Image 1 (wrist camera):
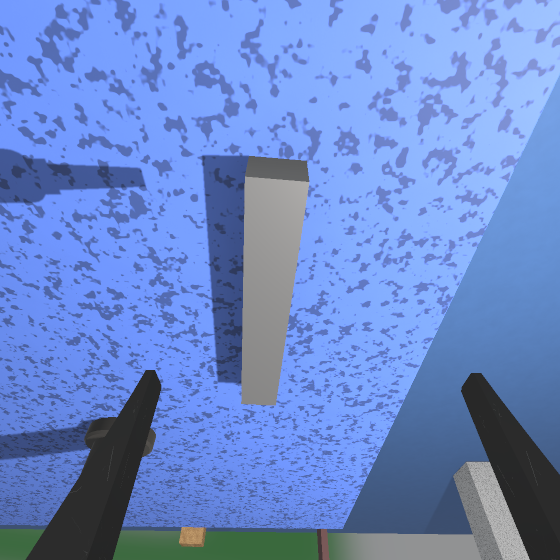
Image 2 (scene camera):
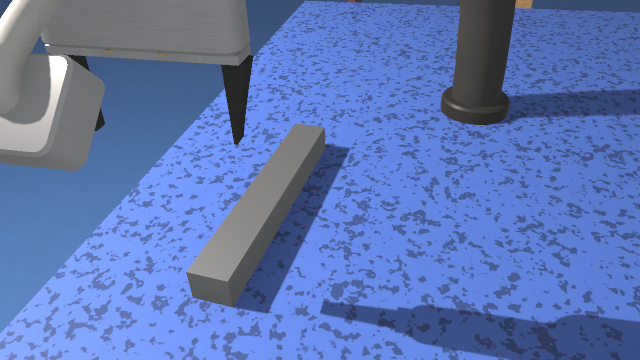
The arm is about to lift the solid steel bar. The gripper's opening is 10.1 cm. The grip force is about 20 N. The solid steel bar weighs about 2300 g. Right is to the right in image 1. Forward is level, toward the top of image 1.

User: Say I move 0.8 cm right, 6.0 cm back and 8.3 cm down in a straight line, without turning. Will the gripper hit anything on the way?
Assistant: No.
